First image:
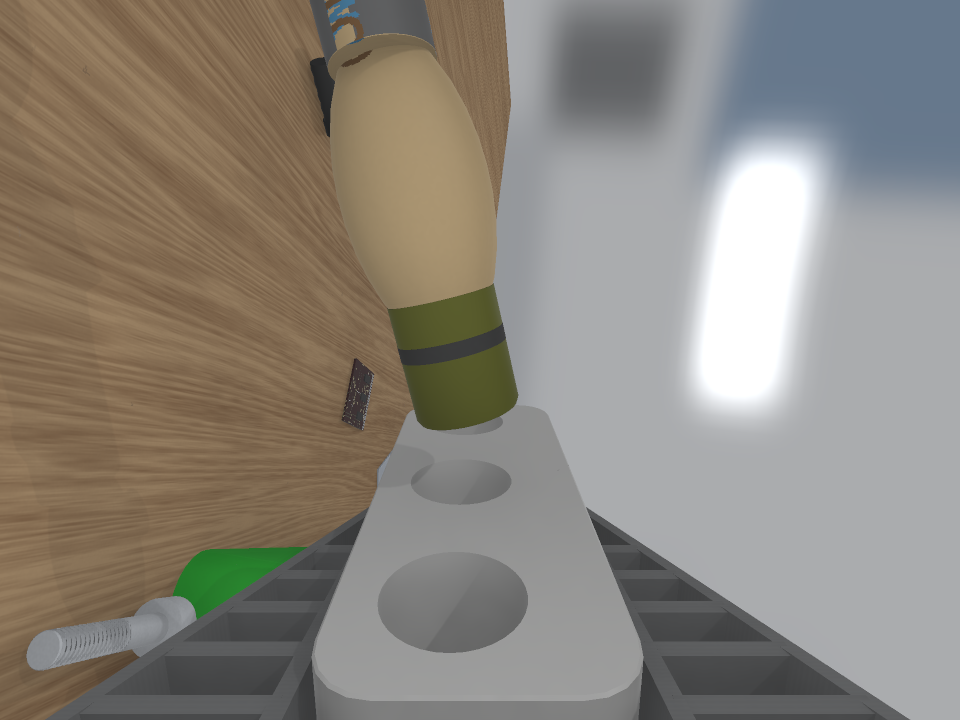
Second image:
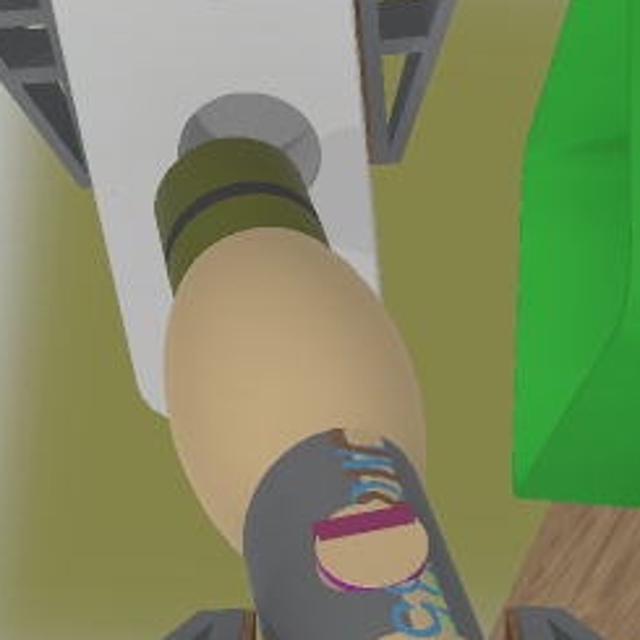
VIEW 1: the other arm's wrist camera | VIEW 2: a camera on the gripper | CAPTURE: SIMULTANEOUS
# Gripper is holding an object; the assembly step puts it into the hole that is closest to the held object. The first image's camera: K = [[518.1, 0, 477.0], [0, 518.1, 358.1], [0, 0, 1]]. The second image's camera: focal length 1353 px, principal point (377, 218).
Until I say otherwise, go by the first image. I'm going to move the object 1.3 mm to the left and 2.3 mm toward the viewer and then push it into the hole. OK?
Not yet. That move goes the wrong way. Tilt the object's tail end 12.9° to the right, pivoting on its tip. Shift the object 1.3 mm to the left and 2.3 mm away from the viewer. Then push it straight in.
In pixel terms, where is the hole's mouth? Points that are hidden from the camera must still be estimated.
(461, 479)
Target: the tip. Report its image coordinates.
(468, 410)
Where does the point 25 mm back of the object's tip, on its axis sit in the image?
(431, 258)
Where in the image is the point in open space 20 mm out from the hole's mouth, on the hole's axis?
(460, 368)
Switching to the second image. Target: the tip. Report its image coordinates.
(229, 199)
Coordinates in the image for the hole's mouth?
(249, 155)
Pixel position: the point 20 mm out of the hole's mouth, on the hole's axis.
(240, 248)
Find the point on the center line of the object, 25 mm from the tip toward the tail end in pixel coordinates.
(271, 330)
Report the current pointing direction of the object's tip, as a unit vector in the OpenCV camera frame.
[-0.25, -0.52, 0.81]
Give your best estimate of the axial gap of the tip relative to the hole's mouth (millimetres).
13.5
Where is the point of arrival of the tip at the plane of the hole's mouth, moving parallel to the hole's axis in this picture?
(236, 139)
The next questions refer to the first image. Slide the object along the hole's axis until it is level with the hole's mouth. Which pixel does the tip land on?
(468, 486)
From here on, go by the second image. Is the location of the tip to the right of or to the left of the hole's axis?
Left
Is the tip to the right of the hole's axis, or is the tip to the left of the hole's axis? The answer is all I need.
Left
